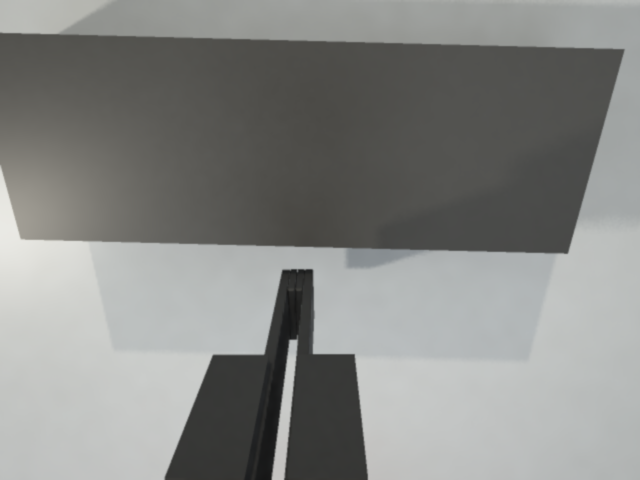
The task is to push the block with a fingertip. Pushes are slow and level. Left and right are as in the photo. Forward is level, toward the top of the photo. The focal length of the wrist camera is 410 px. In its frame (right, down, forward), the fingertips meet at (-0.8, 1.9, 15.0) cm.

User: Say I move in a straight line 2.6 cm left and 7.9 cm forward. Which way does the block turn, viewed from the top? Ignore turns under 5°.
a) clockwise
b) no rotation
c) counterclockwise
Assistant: a

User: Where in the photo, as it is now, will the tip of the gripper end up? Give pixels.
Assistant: (204, 55)

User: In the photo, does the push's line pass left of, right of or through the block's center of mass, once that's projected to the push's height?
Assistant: Left of it
